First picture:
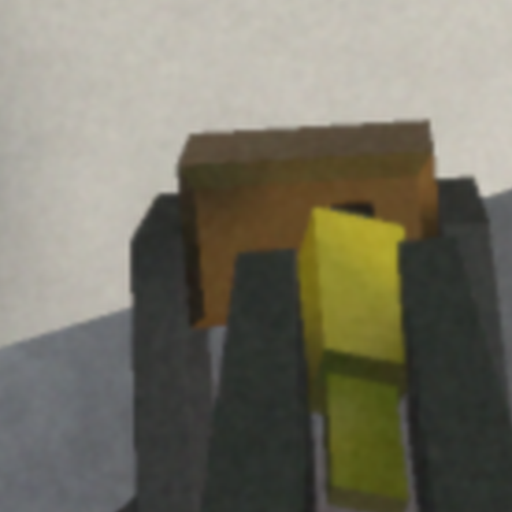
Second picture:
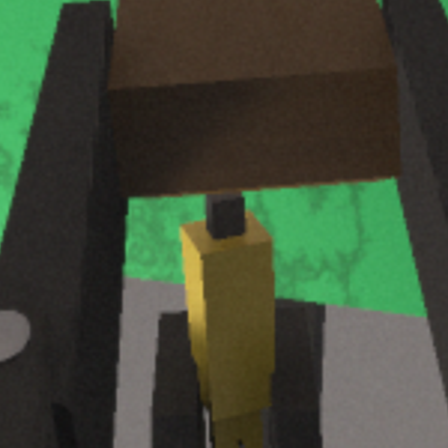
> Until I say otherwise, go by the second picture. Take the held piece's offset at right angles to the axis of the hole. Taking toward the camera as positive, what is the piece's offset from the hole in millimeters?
-4 mm
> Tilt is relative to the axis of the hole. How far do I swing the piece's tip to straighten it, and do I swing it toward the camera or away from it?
14.0°, toward the camera
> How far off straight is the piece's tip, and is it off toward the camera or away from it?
14.0°, away from the camera
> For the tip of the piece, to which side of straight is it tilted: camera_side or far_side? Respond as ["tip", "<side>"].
["tip", "far_side"]
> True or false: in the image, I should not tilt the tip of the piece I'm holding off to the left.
False
